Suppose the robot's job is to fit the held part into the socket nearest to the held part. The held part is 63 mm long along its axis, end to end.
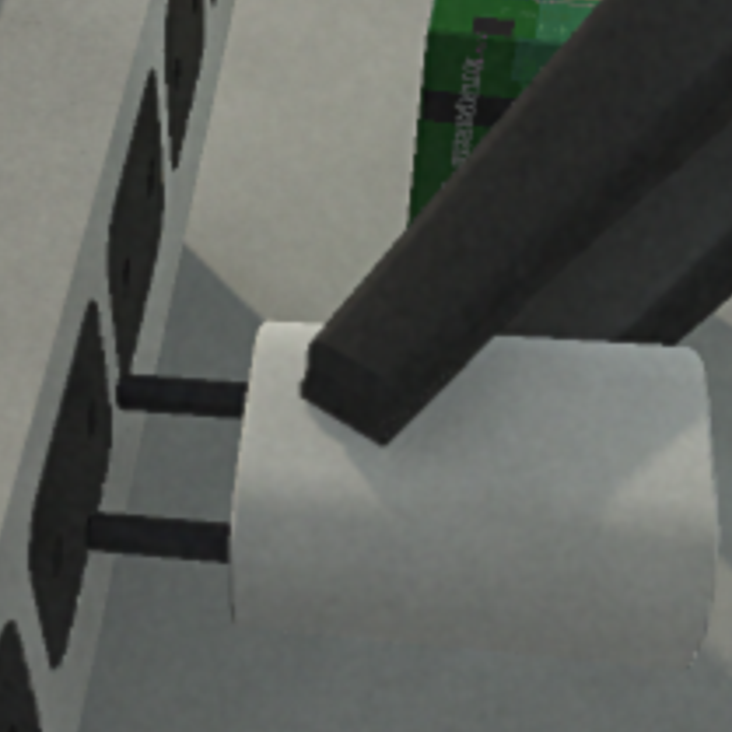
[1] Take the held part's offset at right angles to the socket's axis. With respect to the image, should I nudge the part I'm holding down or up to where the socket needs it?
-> down
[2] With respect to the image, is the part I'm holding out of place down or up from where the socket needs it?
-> up
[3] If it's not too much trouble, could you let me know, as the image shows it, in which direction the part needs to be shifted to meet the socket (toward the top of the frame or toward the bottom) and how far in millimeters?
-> Toward the bottom of the frame, 3.2 mm
